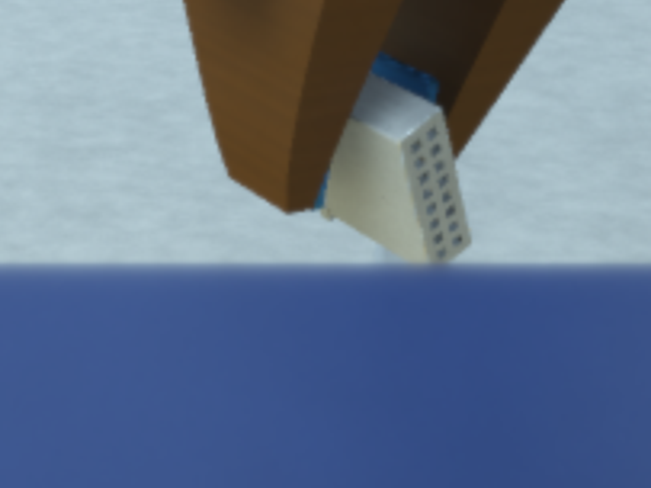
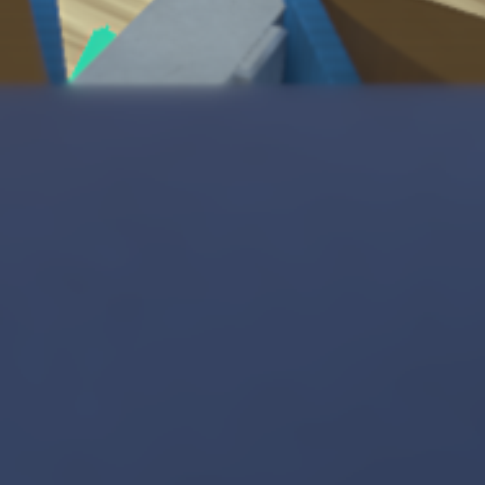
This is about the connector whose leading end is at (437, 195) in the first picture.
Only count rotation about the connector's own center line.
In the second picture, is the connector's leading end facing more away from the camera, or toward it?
Away
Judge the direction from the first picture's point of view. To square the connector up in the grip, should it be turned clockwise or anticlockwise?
Clockwise
